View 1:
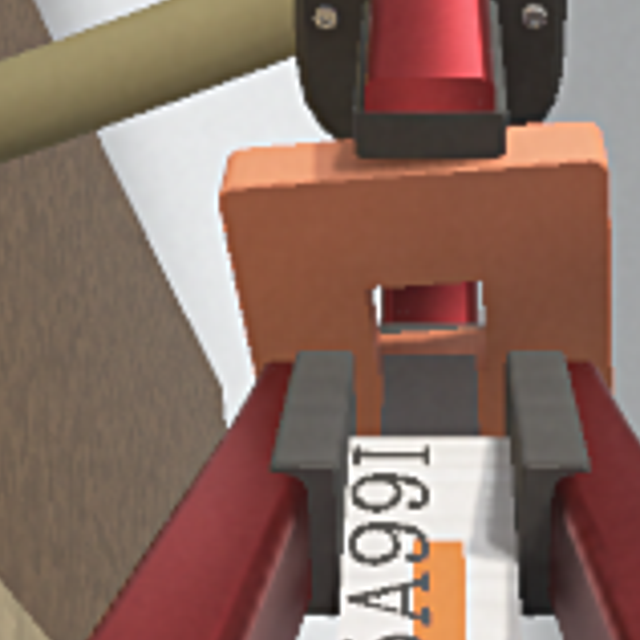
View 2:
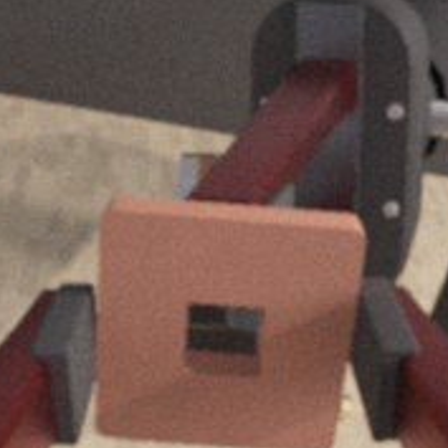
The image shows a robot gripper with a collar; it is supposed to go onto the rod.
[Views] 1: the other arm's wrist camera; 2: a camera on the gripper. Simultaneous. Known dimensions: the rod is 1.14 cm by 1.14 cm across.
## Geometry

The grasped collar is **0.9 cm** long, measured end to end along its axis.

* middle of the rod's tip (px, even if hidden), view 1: (430, 379)
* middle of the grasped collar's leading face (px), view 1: (428, 330)
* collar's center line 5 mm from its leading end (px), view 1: (428, 307)
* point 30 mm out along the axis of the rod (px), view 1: (430, 240)
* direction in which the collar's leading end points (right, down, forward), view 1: [0.00, 0.57, -0.82]
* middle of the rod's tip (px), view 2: (207, 307)
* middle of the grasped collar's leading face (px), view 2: (224, 320)
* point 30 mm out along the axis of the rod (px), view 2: (205, 379)
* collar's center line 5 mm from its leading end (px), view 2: (223, 331)
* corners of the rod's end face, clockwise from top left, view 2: (188, 290), (225, 290), (226, 324), (189, 324)
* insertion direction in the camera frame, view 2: [-0.01, -0.31, 0.95]
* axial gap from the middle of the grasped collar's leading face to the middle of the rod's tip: 6 mm
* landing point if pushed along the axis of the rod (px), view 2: (224, 308)
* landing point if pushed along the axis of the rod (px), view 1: (428, 359)

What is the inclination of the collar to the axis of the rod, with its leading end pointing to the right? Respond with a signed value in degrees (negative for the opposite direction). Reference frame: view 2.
1

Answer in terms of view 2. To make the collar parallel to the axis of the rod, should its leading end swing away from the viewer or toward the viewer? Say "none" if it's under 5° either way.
none

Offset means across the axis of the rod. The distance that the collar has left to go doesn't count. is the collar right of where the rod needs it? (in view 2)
yes

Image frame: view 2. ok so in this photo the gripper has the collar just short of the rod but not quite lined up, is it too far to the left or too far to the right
too far to the right

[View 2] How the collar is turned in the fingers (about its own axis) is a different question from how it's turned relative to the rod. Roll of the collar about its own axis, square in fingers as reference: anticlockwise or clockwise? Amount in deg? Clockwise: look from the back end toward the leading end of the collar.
5° clockwise

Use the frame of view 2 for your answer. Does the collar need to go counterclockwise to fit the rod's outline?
Yes

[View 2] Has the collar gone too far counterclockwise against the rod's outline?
No
